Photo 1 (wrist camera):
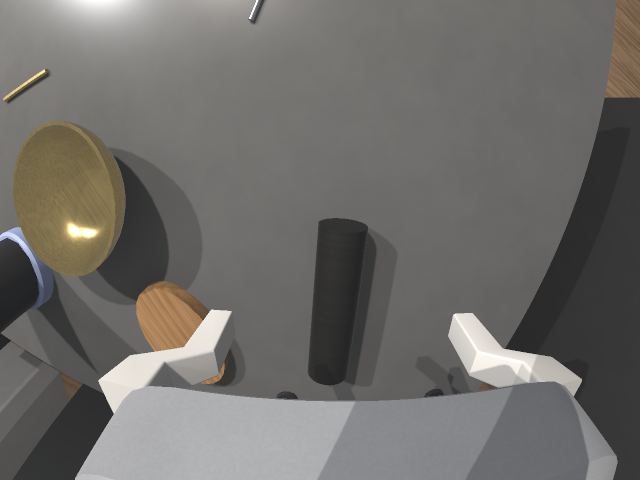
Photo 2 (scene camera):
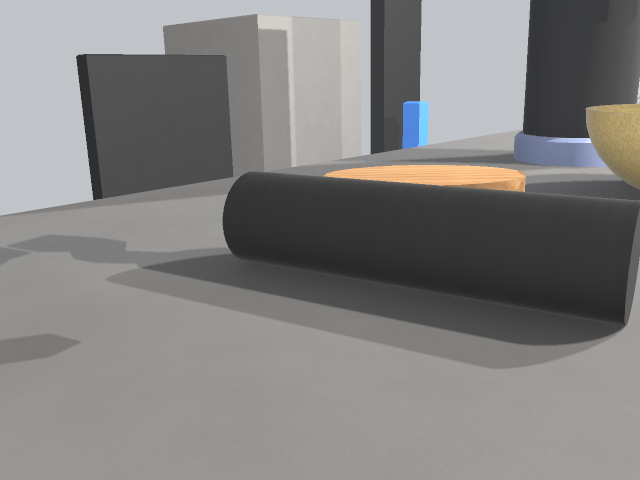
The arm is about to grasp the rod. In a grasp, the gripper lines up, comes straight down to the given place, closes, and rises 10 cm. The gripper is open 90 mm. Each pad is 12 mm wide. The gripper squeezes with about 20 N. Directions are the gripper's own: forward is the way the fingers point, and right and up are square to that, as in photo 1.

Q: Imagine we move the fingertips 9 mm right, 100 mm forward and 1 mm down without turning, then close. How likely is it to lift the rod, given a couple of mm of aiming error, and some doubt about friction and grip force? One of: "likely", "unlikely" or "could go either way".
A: could go either way

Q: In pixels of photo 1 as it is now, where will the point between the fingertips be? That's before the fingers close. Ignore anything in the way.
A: [348, 246]
